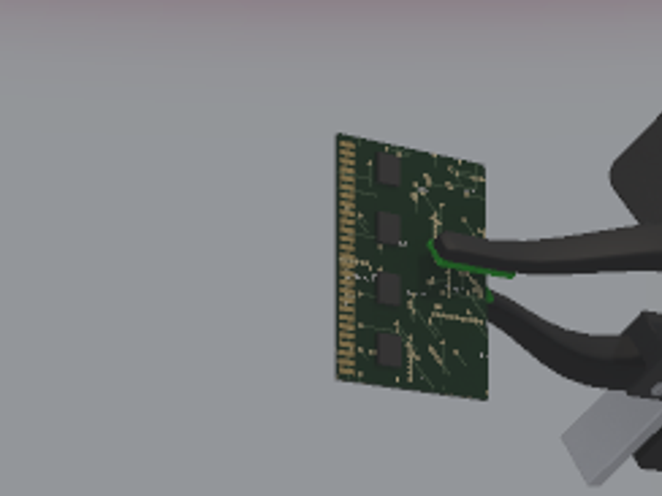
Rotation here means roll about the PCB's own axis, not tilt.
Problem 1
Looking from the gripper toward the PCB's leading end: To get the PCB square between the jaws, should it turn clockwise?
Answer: Yes
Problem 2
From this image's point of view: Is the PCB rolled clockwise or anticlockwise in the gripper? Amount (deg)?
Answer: 31° clockwise
